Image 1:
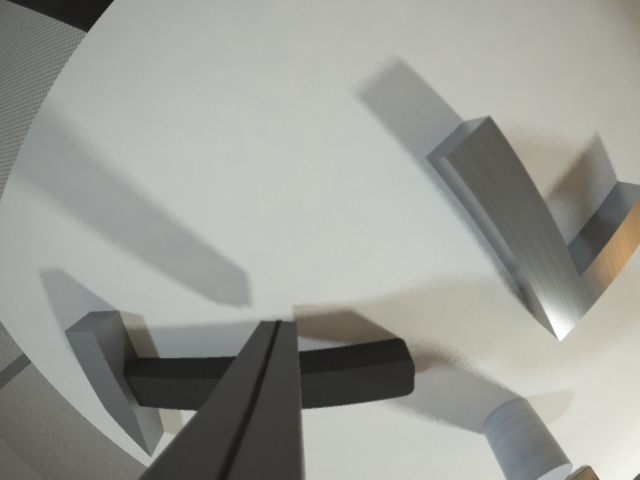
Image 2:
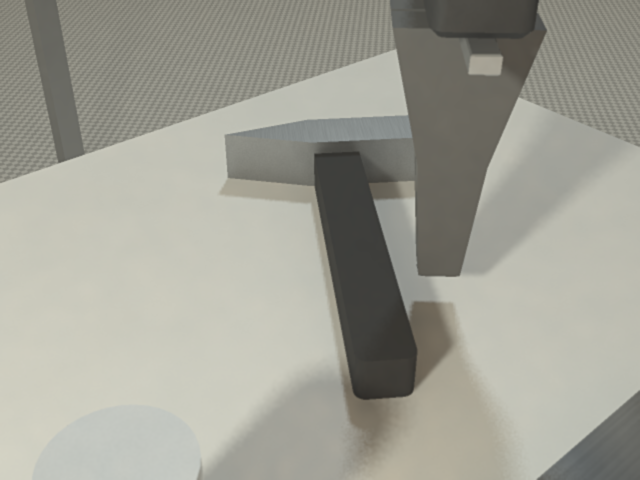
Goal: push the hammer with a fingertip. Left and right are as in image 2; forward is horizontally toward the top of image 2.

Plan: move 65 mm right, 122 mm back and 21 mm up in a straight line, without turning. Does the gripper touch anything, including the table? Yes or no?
No
